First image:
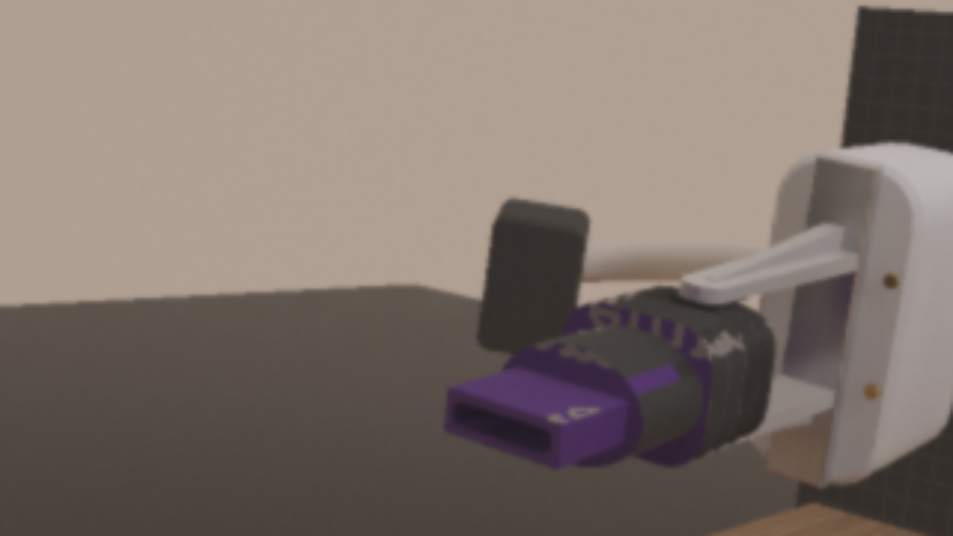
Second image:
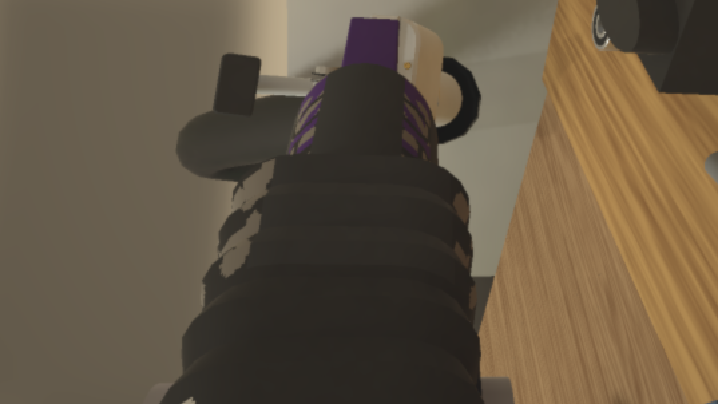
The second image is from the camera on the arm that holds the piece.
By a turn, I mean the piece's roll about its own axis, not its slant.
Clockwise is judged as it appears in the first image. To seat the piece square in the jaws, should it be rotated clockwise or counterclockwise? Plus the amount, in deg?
2° clockwise
